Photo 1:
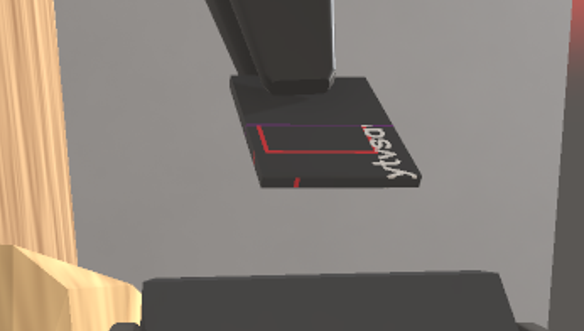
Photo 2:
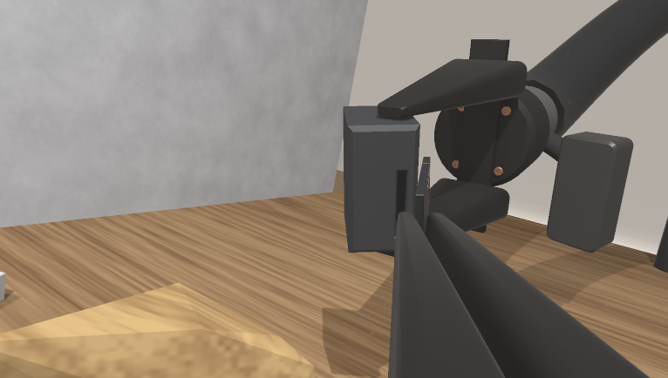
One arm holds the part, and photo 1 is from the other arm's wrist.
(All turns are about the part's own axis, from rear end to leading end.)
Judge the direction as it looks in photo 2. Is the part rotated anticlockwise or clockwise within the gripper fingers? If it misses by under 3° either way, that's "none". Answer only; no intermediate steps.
anticlockwise
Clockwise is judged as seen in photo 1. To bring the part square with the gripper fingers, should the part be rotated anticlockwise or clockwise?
anticlockwise
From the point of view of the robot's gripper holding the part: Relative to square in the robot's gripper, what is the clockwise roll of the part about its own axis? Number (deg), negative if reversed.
-4.9
